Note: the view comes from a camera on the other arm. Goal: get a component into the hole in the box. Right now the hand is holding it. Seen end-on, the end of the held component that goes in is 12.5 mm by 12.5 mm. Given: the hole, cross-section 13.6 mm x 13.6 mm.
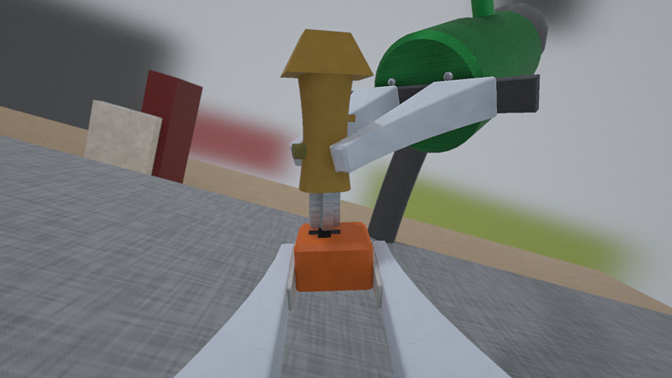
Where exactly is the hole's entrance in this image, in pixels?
(324, 232)

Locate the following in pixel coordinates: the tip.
(324, 225)

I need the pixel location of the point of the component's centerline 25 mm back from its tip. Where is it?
(324, 167)

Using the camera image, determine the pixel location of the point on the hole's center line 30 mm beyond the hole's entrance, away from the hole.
(322, 161)

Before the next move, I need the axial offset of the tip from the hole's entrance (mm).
2.0

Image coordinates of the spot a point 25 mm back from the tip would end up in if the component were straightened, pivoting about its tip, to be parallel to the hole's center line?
(322, 168)

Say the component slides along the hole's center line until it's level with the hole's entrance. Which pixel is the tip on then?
(324, 230)

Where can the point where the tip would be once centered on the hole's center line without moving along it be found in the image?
(324, 227)

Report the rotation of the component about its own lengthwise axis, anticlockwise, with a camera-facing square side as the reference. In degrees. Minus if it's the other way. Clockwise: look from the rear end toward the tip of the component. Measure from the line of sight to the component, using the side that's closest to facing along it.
13.4

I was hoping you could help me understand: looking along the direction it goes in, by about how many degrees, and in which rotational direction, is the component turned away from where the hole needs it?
14.2° counterclockwise

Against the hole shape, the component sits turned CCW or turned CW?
CCW

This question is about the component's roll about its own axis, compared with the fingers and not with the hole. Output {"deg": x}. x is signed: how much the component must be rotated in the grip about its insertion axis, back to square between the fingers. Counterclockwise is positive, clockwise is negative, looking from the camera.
{"deg": 31.5}

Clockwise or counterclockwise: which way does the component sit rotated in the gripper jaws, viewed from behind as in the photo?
Clockwise

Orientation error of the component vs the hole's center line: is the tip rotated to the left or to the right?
Left

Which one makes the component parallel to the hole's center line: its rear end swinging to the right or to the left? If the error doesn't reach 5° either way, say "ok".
ok
